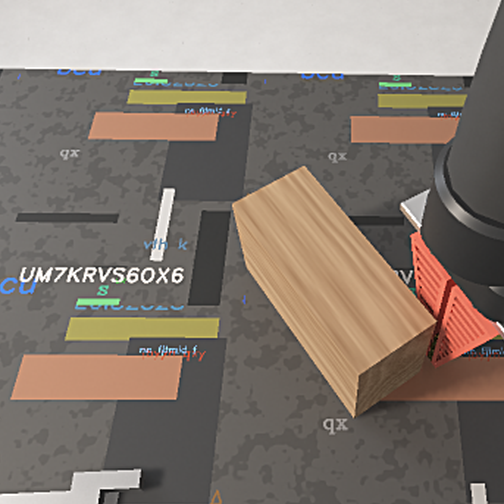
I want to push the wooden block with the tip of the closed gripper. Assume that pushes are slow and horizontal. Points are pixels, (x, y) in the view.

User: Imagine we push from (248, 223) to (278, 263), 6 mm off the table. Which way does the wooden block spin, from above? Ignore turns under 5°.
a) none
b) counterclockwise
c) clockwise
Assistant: a
